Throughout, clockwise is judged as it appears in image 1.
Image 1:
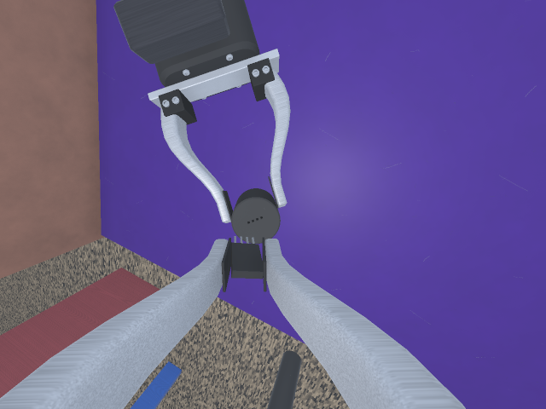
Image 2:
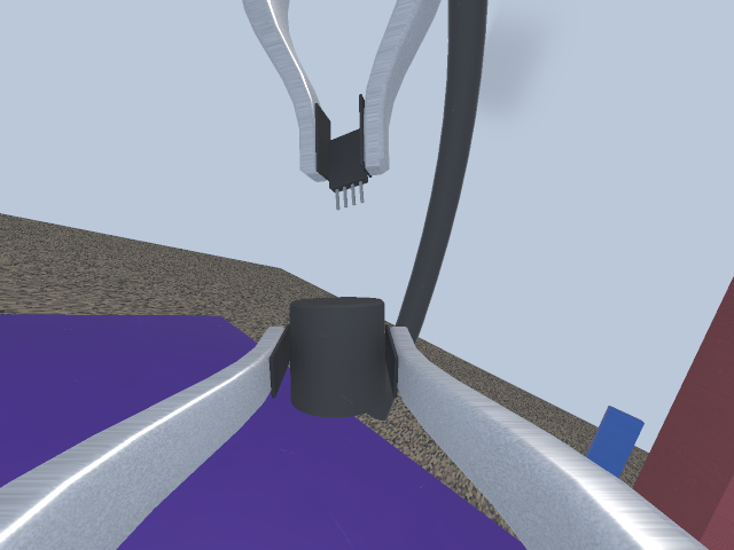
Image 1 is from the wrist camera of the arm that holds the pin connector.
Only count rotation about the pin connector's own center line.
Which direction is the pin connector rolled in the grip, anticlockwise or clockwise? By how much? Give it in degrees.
Clockwise, 10°
